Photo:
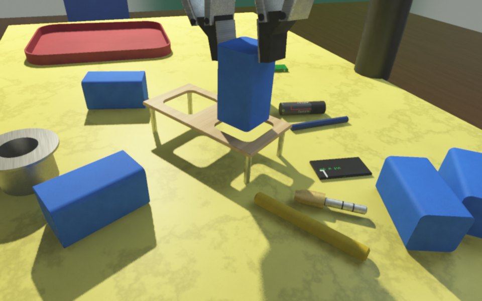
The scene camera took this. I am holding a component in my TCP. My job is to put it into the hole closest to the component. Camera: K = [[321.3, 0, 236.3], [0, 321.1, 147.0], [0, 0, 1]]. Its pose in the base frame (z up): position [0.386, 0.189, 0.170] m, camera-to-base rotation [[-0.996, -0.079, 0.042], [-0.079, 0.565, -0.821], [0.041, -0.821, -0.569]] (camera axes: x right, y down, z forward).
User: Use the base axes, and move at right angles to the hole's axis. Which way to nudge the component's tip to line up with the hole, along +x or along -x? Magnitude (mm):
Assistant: 1 mm -x
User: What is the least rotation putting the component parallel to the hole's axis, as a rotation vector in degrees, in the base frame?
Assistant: [0, 0, 0]
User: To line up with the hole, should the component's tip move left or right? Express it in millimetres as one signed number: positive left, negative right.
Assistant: -1
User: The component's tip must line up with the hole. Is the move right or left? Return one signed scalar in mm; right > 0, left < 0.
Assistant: 1
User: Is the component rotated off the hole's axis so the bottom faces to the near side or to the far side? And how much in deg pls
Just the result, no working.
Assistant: 0 degrees
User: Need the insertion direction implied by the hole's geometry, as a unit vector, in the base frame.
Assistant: [0.00, 0.00, -1.00]
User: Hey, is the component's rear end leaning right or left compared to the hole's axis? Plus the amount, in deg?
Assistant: 0 degrees
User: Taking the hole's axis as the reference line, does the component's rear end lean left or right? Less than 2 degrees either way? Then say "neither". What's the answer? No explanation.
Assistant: neither
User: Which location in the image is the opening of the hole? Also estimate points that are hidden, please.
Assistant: (244, 125)
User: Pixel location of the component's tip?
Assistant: (243, 118)
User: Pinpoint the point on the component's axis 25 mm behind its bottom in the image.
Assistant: (244, 90)
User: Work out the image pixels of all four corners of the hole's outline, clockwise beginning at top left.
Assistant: (210, 125), (240, 109), (277, 124), (249, 143)
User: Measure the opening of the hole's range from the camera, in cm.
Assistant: 27.0 cm
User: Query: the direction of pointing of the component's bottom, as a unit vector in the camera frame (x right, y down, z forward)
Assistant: [-0.04, 0.82, 0.56]
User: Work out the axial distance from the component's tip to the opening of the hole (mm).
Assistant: 7
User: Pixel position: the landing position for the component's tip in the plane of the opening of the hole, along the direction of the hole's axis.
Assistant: (242, 125)
